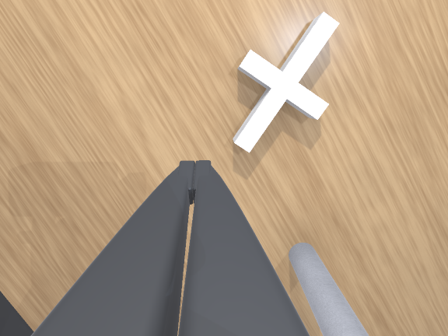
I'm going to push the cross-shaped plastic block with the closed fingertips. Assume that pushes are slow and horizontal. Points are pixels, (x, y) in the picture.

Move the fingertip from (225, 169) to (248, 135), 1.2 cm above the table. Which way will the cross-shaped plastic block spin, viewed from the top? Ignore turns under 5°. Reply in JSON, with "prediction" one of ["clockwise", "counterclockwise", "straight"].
{"prediction": "straight"}
